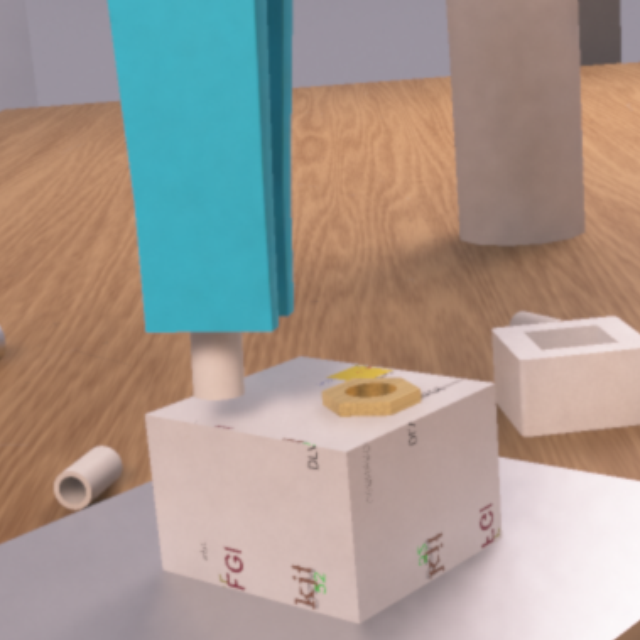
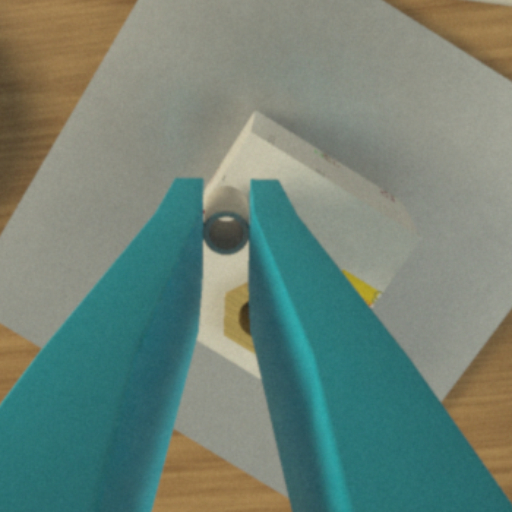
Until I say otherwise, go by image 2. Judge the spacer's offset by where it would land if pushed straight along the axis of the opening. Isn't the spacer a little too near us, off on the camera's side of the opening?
Yes
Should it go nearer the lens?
No
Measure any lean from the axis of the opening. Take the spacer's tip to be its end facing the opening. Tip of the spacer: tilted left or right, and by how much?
Left by 4°
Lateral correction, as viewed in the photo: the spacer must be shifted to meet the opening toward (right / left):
Right
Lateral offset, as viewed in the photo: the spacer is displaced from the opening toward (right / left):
Left
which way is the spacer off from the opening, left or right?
left
